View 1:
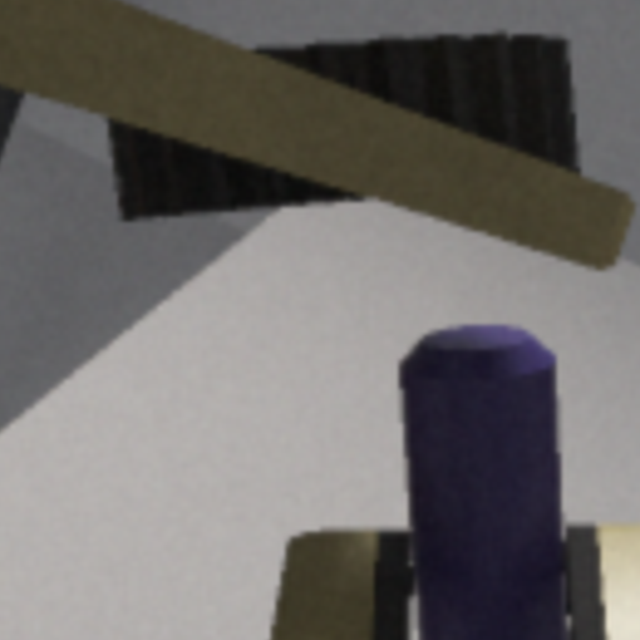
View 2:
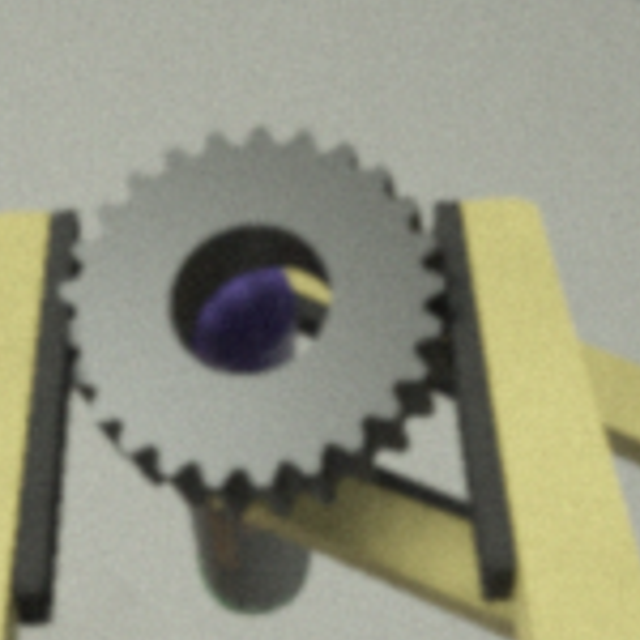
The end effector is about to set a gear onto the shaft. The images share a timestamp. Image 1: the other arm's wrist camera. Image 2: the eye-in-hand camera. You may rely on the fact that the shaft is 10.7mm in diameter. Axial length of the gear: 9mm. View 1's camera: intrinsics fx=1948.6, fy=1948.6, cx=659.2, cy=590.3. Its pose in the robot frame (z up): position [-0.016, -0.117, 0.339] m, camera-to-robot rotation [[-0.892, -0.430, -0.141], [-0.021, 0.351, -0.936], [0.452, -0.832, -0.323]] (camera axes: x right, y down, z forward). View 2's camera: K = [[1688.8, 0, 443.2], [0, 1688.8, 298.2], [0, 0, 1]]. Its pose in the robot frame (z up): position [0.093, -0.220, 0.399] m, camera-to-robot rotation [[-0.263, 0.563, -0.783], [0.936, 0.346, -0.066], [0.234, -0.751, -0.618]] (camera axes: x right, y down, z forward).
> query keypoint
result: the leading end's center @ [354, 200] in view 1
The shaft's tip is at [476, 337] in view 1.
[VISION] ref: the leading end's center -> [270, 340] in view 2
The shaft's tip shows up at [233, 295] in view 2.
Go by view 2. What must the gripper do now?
Tilt the gear's back end 9° right, pivoting on its leading end. Shift the gear 0.0027 m left and 0.0085 m to the far side. Then push it straight on.
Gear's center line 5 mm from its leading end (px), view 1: [344, 119]
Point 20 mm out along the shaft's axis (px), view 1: [458, 31]
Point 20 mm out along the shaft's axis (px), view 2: [225, 189]
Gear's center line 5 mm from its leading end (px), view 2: [258, 316]
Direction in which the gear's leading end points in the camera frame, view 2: [0.08, 0.38, 0.92]
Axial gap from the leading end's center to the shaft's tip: 0.0103 m
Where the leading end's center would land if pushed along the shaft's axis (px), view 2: [271, 386]
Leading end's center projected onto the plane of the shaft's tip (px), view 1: [366, 360]
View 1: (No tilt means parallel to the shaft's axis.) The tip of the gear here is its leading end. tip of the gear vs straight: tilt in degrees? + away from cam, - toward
-9°
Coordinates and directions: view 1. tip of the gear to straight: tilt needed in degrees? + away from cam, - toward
+9°
